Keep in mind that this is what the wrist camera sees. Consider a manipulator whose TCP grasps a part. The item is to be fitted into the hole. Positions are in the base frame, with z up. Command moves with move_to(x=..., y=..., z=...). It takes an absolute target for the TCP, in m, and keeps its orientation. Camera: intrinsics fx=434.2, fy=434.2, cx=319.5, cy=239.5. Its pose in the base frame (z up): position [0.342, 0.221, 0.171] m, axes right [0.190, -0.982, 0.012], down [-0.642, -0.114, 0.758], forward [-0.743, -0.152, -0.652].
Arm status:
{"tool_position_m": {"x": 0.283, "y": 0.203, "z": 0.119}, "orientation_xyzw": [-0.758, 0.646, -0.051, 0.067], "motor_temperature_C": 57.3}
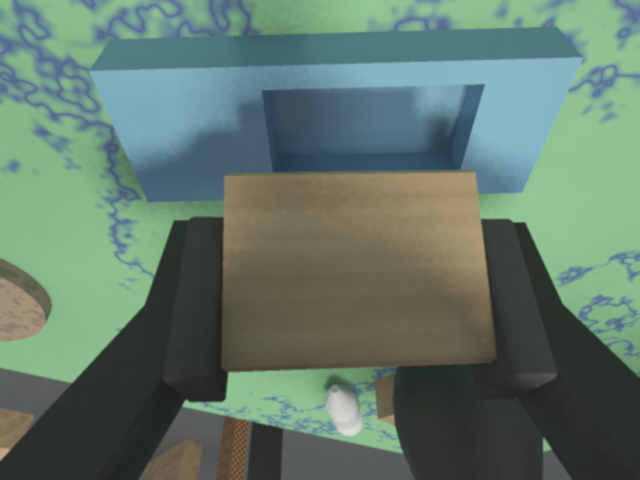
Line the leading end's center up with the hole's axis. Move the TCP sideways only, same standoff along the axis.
move_to(x=0.281, y=0.196, z=0.119)
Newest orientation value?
[-0.758, 0.646, -0.051, 0.067]
